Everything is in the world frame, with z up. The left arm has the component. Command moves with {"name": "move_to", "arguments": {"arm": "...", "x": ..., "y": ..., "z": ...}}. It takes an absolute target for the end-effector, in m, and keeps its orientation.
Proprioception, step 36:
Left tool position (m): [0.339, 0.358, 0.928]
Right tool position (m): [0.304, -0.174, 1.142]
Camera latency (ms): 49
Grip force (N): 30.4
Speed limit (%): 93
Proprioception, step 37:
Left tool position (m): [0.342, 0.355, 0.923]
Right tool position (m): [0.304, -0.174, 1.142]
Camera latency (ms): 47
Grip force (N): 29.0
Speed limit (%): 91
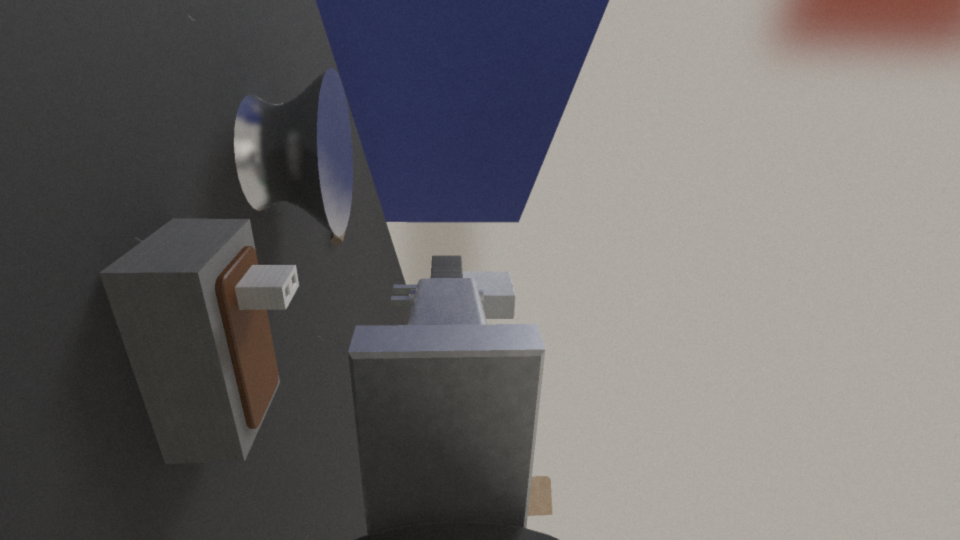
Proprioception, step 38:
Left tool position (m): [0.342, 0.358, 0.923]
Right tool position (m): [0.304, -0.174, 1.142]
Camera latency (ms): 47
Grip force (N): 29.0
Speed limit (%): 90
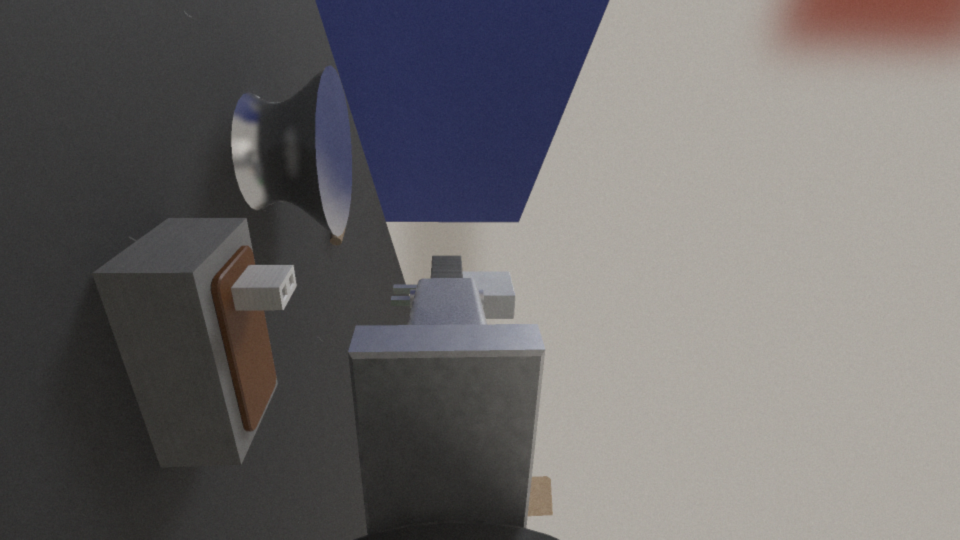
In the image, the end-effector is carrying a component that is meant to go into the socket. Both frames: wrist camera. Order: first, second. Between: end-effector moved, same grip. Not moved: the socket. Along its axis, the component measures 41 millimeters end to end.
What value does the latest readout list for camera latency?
47 ms
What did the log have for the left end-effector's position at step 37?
[0.342, 0.355, 0.923]
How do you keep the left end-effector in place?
{"name": "move_to", "arguments": {"arm": "left", "x": 0.342, "y": 0.358, "z": 0.923}}
